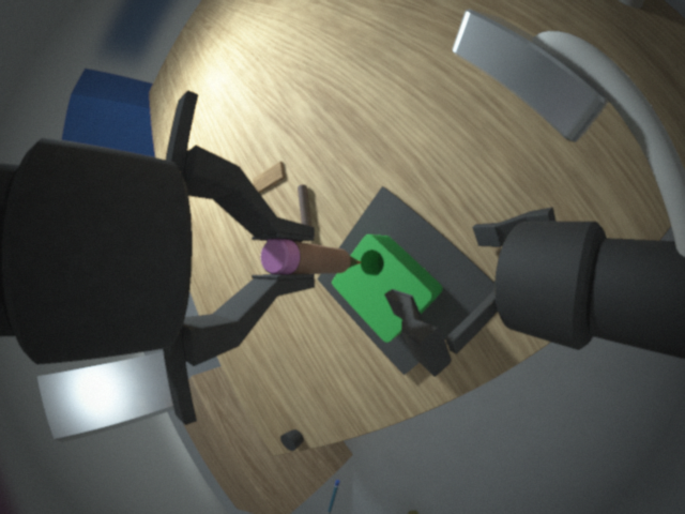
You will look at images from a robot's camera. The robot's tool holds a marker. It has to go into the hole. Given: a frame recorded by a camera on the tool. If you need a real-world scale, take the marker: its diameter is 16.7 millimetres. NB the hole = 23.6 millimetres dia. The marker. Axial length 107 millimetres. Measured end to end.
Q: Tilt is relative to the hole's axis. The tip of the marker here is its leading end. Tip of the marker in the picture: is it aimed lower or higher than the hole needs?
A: lower

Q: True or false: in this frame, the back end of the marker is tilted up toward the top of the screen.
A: True

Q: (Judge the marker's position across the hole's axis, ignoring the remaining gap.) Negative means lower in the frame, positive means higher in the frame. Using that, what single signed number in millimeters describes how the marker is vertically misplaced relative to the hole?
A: +1.7 mm

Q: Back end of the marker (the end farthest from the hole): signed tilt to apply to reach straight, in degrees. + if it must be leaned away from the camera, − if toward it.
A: 9°
